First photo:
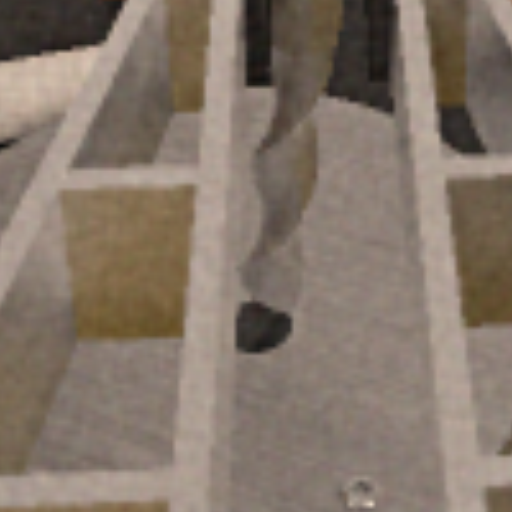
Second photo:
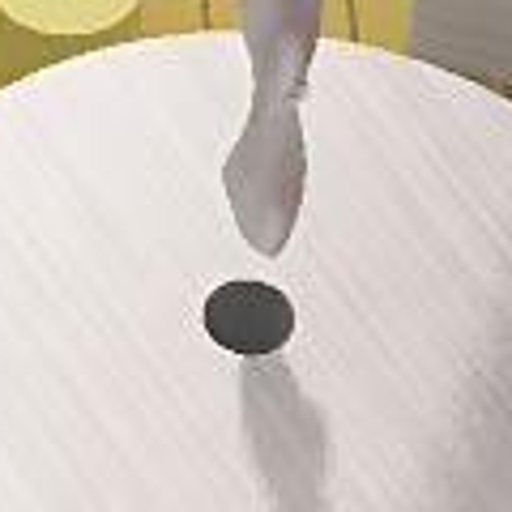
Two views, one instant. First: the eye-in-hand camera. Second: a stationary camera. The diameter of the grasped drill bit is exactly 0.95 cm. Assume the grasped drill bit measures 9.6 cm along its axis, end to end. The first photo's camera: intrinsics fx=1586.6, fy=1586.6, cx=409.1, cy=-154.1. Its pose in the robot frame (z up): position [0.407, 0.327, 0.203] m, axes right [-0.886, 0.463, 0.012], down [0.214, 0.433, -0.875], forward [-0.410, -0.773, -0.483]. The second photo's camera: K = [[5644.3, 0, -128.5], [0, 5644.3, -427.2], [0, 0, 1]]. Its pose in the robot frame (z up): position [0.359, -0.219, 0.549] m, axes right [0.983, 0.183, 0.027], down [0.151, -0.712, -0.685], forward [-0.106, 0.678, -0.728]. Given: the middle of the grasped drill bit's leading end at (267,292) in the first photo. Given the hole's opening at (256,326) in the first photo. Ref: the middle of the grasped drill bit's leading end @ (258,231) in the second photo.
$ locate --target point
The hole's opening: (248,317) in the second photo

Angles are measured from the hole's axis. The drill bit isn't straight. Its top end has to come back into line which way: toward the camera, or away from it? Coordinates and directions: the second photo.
toward
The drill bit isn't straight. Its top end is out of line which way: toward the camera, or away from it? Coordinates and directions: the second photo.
away
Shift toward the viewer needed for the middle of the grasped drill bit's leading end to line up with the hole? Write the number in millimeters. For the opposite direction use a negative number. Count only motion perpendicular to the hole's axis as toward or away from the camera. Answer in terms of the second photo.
4.3
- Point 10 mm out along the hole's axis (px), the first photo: (254,276)
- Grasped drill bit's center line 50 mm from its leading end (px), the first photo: (297,50)
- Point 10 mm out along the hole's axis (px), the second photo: (255,264)
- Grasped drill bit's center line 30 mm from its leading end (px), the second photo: (278,26)
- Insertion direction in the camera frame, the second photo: [-0.03, 0.69, 0.73]
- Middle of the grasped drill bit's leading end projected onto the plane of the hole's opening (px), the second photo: (251,286)
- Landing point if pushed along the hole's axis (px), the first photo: (269,345)
